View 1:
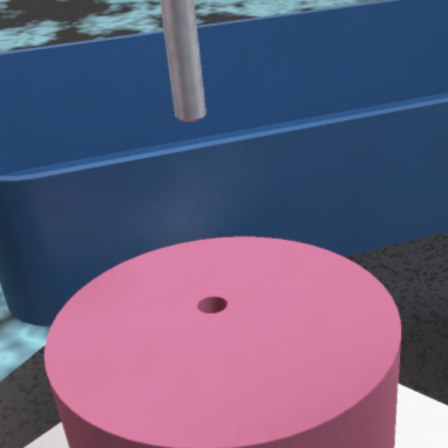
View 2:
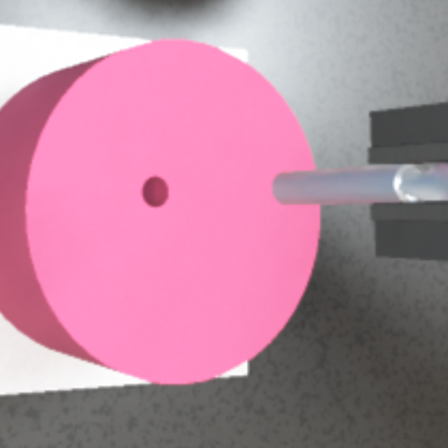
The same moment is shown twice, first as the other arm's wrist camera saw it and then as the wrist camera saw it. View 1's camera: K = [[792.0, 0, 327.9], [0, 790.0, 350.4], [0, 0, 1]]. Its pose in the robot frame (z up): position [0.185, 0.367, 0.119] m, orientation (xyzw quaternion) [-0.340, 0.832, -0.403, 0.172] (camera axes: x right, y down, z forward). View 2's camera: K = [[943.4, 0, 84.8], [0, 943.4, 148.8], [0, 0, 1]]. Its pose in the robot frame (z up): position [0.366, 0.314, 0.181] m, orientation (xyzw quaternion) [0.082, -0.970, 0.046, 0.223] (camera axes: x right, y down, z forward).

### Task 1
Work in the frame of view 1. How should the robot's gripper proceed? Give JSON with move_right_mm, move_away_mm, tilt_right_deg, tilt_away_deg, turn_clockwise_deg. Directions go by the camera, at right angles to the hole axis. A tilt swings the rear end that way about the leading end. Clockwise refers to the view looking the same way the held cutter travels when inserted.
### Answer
{"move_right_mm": -0.3, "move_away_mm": 0.2, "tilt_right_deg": 0, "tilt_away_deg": 0, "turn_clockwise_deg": 0}
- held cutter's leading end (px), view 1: x=190, y=117
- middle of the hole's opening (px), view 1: x=212, y=304
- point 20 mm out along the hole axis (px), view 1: x=200, y=205
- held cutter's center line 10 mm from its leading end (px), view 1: x=182, y=50
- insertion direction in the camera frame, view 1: [0.01, 0.79, 0.62]
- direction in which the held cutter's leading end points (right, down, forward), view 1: [0.01, 0.79, 0.61]
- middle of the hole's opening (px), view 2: x=155, y=191
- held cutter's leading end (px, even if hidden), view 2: x=282, y=188
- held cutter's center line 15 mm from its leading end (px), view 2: x=356, y=185
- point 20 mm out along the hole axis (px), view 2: x=220, y=190
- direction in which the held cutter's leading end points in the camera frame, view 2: [-0.44, 0.06, 0.90]
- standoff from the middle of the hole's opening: 35.1 mm
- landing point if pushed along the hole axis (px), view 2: x=157, y=191
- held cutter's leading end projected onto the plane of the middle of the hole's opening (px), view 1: x=213, y=305
